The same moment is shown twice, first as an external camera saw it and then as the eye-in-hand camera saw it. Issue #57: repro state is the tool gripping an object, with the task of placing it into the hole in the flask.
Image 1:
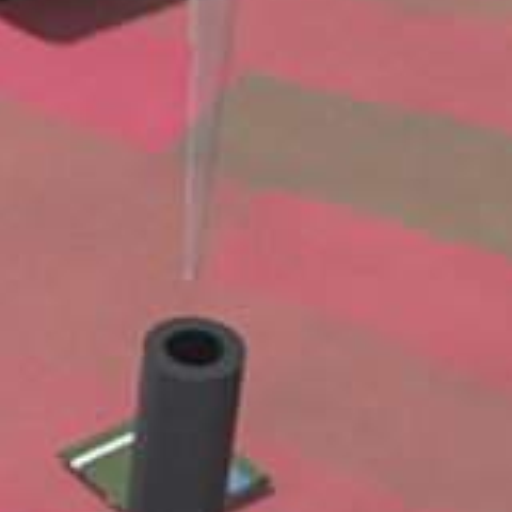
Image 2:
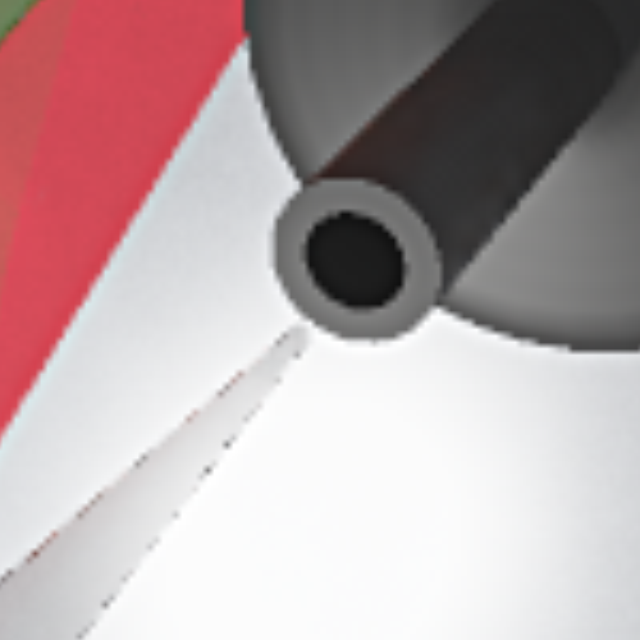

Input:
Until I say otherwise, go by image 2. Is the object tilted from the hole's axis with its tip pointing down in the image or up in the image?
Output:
up
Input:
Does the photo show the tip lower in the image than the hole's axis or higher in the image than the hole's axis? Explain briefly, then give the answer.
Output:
Tip at [303, 332], hole at [354, 261]
Gap along the axis ≈ 10.3 mm
Pushed straight in, it lands at [352, 277]
Its miss has a component of 16.8 px down in the image
Scale that way ≈ 12.62 px/mm
Offset = 16.8 / 12.62 = 1.3 mm
=> lower
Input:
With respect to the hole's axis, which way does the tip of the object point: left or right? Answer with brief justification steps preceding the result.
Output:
Tip at [303, 332]
30 mm back along its center line: [109, 538]
If it were straight, that would be at [125, 528]
The difference has a component of 16.7 px left
At about 15.95 px/mm, that's 16.7 / 15.95 = 1.0 mm
Its rear end leans asin(1.0 / 30) = 2° that way, so its tip points right
=> right
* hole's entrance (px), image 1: [194, 347]
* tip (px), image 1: [191, 280]
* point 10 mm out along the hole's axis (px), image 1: [202, 284]
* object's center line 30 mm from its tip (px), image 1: [209, 69]
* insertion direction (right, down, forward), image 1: [0.02, 0.73, 0.68]
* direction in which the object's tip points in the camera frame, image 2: [0.52, -0.28, 0.80]
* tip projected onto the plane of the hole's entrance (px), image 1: [184, 345]
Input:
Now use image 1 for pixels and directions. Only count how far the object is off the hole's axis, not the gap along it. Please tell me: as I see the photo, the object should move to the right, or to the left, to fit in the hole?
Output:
To the right
